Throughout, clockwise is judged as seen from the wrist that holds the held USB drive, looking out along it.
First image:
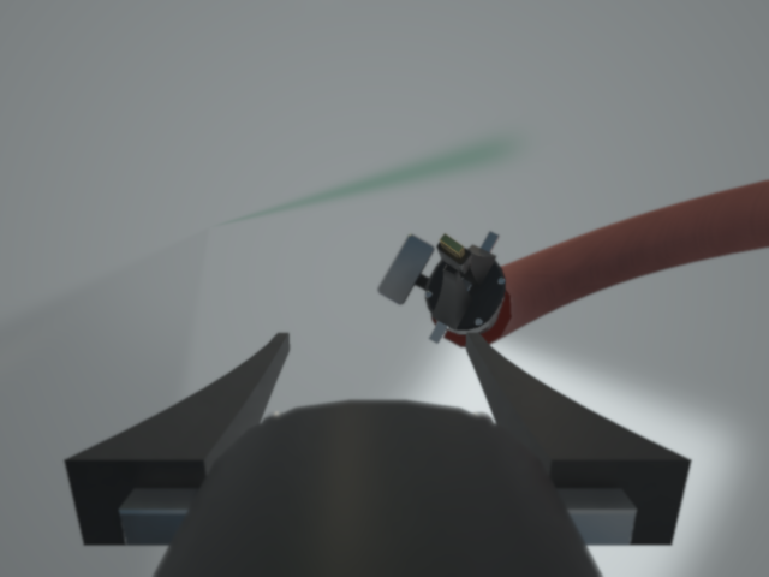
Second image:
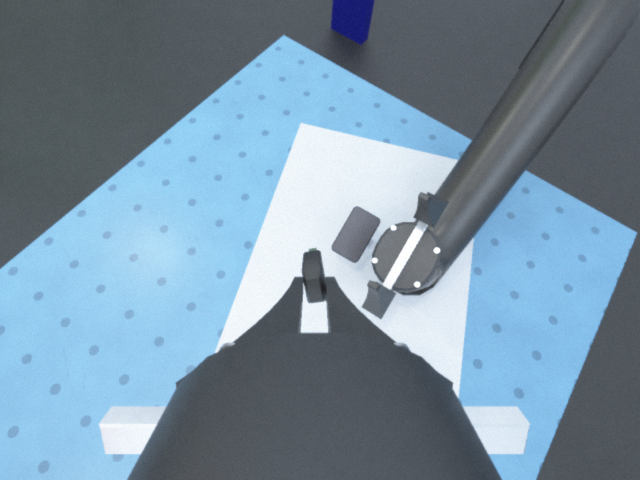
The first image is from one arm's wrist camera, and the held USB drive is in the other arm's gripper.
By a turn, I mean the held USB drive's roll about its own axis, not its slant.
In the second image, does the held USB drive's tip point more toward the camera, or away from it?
Away
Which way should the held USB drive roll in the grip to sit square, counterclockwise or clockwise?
Clockwise
